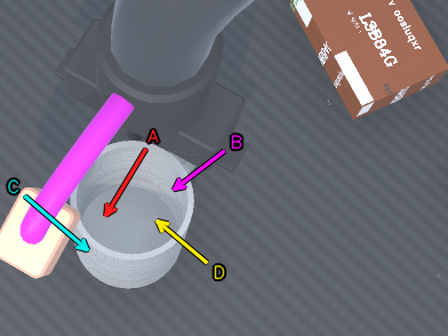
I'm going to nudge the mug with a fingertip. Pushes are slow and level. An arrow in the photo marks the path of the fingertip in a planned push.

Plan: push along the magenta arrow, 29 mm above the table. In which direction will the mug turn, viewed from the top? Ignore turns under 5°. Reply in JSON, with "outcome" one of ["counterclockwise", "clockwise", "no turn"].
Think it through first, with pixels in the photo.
The push goes from [223, 151] to [174, 188].
In the photo, it goes mostly left.
The center of mass is at [136, 213]. Projected to the push's height, it's at [135, 217].
The push's line passes through the center of mass.
Pushing left, through the center of mass, slides it with almost no turn.
Answer: {"outcome": "no turn"}
